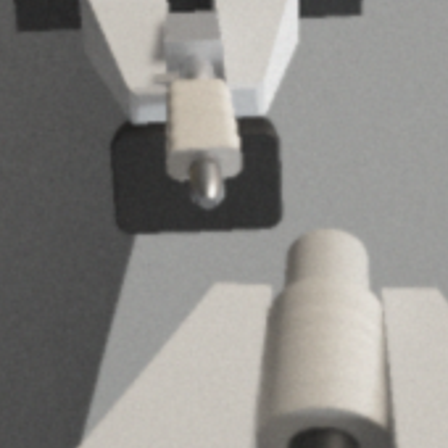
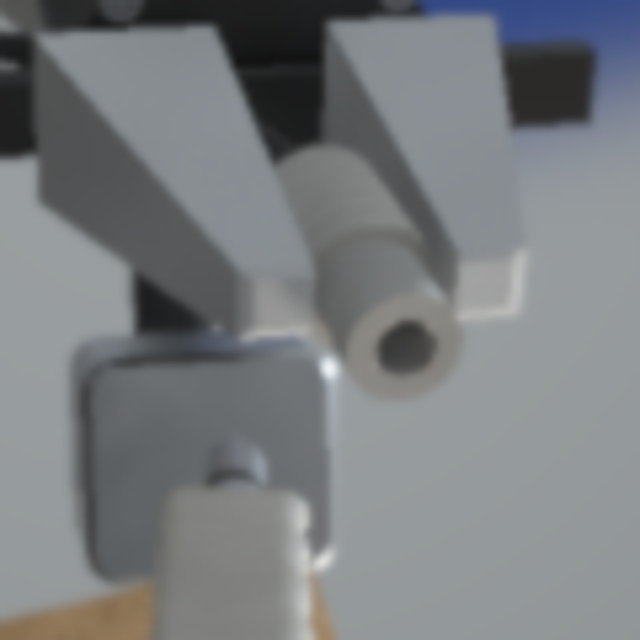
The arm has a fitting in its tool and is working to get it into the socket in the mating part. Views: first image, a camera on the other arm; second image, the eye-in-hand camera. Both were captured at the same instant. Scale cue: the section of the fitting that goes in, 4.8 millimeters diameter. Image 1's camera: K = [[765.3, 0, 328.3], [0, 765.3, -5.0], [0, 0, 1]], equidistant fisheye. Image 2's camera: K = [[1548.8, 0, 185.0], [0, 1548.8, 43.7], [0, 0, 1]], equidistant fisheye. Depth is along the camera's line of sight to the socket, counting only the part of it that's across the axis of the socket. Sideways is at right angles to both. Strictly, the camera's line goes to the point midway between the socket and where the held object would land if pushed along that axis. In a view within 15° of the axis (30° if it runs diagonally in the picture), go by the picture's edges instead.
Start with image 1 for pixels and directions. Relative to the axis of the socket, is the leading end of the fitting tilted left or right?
Right

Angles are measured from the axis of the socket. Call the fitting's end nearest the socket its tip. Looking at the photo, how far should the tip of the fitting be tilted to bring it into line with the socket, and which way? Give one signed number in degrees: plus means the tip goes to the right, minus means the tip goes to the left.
-12°

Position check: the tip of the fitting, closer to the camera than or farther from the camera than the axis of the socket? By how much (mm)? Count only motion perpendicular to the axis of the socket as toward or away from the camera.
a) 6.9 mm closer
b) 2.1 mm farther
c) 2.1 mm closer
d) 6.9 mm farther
c

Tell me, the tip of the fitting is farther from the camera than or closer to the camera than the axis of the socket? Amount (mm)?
2.1 mm closer
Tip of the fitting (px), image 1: (208, 202)
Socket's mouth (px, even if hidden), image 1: (326, 260)
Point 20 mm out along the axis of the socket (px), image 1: (328, 178)
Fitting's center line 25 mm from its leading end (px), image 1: (199, 115)
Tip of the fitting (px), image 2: (234, 447)
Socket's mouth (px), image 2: (405, 348)
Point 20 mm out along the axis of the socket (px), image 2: (480, 472)
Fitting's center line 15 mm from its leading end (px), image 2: (232, 555)
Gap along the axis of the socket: 6.8 mm
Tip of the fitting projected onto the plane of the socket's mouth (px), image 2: (219, 405)
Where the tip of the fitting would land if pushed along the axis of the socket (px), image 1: (201, 231)
